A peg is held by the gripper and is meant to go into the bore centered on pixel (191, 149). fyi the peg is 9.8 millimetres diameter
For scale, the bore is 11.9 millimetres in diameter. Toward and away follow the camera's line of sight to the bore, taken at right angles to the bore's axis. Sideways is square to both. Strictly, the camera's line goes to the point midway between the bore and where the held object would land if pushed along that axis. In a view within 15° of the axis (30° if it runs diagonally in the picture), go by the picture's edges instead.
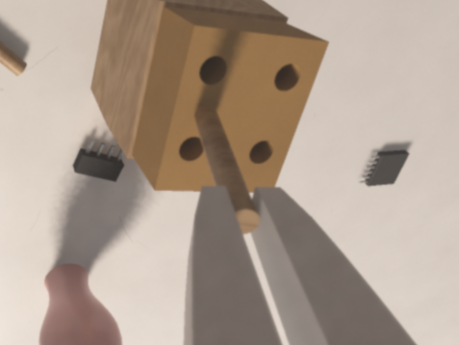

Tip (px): x=205, y=115
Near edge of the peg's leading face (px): x=198, y=108
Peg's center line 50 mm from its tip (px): x=229, y=182
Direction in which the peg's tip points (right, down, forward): [0.01, -0.59, 0.81]
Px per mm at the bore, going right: 2.3
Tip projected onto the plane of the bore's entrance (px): x=204, y=114
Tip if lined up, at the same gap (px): x=193, y=150
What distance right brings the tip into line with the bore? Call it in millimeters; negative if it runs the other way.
-14
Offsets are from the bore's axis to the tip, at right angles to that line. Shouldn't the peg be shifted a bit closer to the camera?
No
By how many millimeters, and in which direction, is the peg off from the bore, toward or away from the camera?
9 mm toward the camera
